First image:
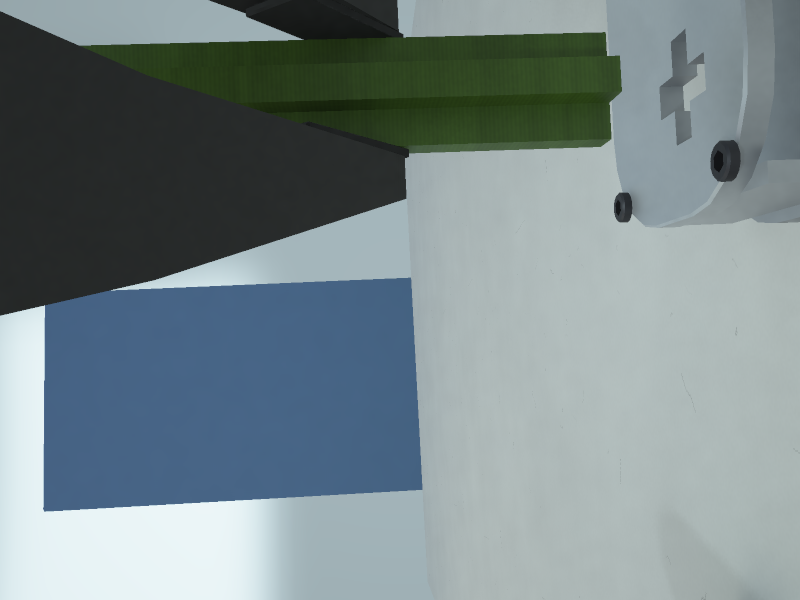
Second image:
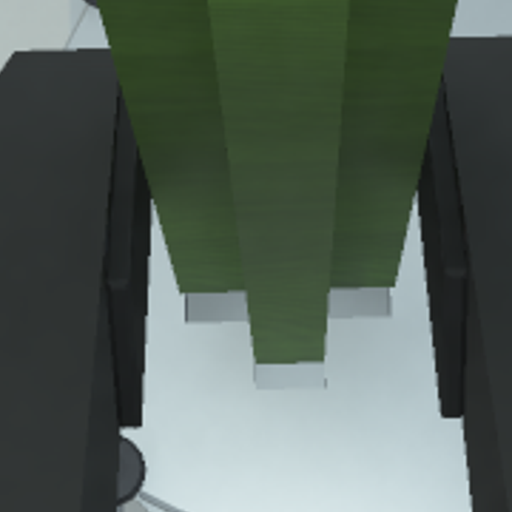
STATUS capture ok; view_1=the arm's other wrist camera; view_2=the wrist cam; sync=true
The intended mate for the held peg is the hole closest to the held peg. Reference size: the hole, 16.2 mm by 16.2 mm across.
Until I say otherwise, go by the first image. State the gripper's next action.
It's lined up and straight, so push it straight in.
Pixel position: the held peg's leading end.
(603, 90)
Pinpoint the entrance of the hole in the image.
(681, 88)
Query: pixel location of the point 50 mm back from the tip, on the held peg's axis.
(267, 100)
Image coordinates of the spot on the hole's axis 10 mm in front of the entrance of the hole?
(615, 90)
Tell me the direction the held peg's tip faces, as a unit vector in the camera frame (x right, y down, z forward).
[1.00, -0.04, 0.06]
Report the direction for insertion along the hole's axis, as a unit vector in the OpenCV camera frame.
[1.00, -0.04, 0.06]
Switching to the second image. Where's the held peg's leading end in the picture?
(286, 256)
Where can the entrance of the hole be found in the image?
(287, 285)
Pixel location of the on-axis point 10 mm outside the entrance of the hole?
(286, 261)
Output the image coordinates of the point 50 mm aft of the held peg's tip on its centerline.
(280, 69)
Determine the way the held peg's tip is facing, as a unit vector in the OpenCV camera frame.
[-0.01, 0.31, 0.95]
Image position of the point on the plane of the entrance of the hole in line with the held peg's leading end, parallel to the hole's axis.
(287, 286)
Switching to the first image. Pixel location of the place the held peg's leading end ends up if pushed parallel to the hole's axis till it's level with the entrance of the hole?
(681, 88)
